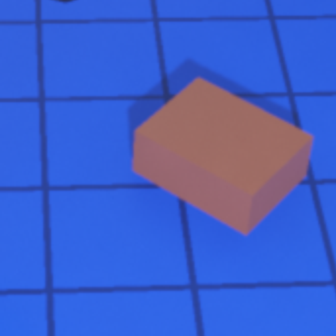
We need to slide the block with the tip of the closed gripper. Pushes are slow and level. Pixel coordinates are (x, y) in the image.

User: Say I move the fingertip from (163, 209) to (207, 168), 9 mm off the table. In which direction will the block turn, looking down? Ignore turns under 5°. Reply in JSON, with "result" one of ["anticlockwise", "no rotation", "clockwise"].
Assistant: {"result": "no rotation"}
